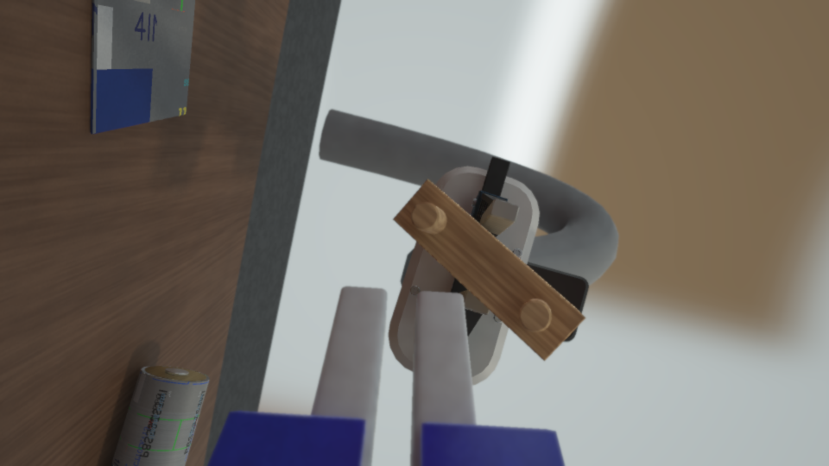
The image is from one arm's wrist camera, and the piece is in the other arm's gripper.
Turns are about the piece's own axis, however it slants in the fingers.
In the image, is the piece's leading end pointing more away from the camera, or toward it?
toward
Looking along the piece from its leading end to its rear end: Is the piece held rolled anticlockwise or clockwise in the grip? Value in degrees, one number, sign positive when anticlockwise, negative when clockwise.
-26
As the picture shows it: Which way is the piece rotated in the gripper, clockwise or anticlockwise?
clockwise
